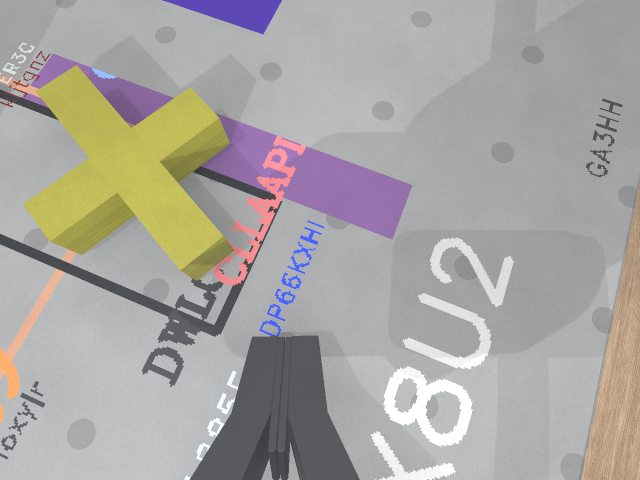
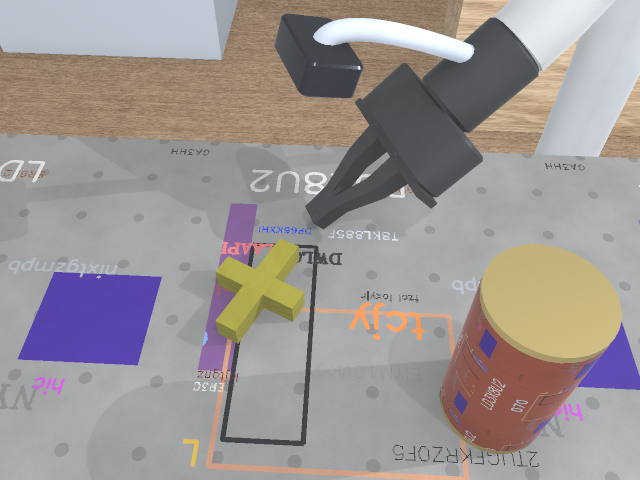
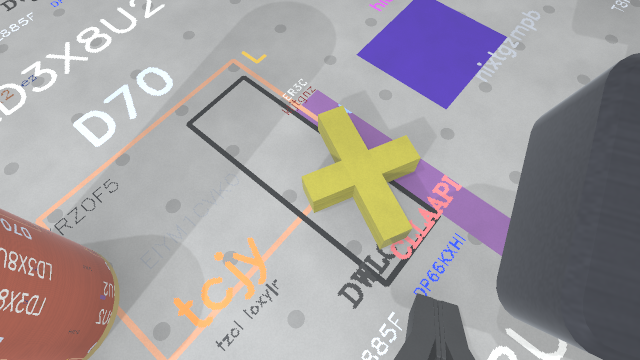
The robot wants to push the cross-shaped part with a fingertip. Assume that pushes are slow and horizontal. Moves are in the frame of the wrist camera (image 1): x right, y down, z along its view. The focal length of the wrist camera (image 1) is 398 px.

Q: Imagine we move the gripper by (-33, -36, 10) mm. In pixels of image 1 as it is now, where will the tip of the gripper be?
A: (189, 233)

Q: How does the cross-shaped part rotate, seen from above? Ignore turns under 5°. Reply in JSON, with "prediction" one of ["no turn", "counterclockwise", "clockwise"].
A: {"prediction": "no turn"}

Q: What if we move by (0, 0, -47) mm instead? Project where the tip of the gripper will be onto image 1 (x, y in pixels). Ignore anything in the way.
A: (265, 421)

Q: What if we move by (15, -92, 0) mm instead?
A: (336, 52)

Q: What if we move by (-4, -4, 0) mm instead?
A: (273, 340)

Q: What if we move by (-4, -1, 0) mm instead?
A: (271, 349)
